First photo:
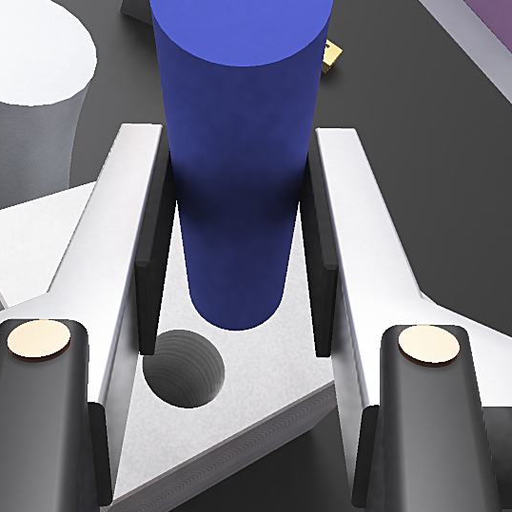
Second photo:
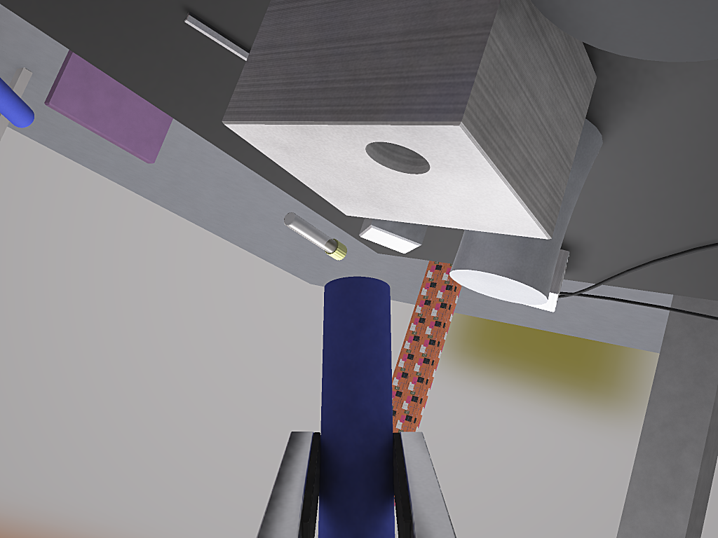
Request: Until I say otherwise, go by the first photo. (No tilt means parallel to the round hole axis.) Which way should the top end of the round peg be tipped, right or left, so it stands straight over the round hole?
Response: It should be tipped right.

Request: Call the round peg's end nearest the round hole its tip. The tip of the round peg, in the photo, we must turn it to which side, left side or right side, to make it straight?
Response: left

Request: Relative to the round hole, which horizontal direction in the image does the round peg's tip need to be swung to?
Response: Left

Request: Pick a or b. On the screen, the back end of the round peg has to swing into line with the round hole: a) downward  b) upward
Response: b

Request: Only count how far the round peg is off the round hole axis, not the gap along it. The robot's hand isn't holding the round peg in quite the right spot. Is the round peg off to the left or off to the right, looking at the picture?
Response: It's off to the left.

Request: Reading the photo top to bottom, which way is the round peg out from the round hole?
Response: Toward the bottom

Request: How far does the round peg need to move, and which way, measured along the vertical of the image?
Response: 0.9 mm toward the top

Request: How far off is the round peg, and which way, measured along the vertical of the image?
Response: 0.9 mm toward the bottom
